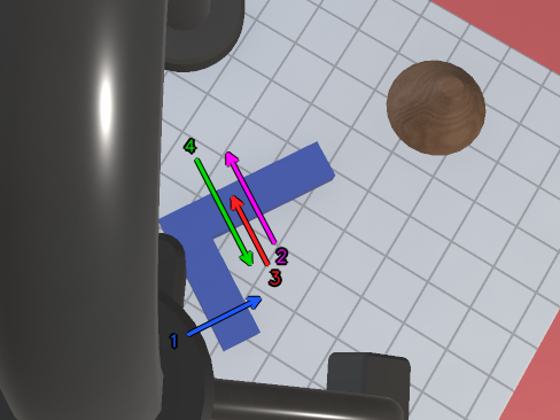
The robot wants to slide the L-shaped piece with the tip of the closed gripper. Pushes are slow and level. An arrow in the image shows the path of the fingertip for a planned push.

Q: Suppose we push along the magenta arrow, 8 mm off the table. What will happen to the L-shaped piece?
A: It slides, and turns counterclockwise by about 40° (seen from above).
